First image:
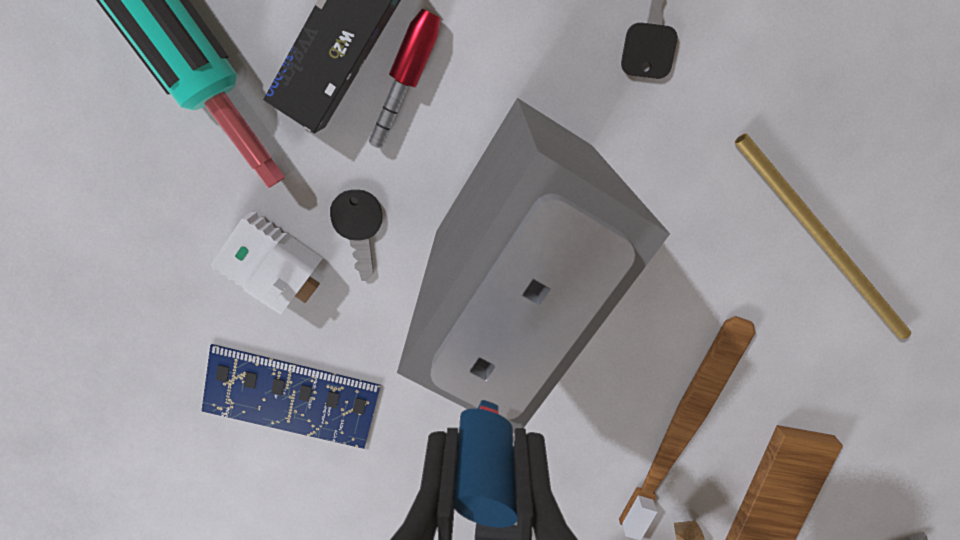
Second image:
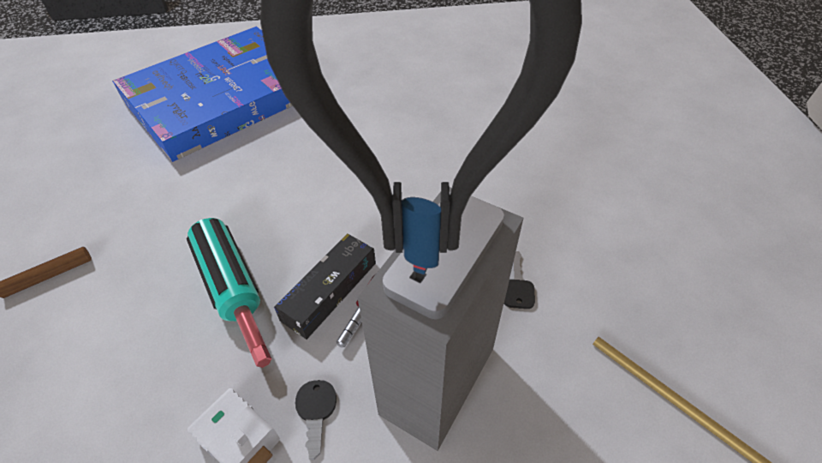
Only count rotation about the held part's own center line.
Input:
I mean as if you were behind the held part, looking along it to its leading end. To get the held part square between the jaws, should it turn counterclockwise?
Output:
yes

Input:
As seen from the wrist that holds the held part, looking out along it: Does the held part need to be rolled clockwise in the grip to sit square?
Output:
no

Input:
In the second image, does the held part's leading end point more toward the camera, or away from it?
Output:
away

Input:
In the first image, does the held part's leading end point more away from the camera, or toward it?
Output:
away

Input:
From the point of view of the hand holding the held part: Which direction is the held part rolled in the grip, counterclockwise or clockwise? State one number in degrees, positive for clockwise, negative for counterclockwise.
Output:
21

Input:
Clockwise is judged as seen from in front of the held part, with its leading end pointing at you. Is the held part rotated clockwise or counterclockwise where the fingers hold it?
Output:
counterclockwise
